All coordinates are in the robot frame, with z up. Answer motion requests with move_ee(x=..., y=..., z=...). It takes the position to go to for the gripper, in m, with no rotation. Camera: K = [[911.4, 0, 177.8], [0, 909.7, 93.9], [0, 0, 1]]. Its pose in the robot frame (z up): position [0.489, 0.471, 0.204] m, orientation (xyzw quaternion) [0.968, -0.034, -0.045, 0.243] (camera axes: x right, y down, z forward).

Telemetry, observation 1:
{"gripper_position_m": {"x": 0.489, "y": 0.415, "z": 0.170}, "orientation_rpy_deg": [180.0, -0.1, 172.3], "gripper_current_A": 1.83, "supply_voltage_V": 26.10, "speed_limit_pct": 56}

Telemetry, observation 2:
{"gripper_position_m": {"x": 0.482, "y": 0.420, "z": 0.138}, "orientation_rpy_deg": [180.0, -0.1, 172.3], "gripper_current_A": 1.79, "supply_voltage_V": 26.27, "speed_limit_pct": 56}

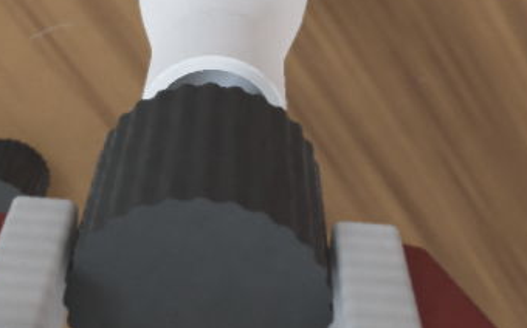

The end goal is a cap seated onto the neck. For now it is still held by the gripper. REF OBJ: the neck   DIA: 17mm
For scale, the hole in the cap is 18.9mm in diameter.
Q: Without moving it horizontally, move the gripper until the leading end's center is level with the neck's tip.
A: move_ee(x=0.482, y=0.420, z=0.124)

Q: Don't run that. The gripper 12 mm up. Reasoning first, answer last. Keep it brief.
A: Now at {"x": 0.482, "y": 0.420, "z": 0.138}
Move by {"x": 0.000, "y": 0.000, "z": 0.012}
x: 0.482 + 0.000 = 0.482
y: 0.420 + 0.000 = 0.420
z: 0.138 + 0.012 = 0.150
Final answer: move_ee(x=0.482, y=0.420, z=0.150)
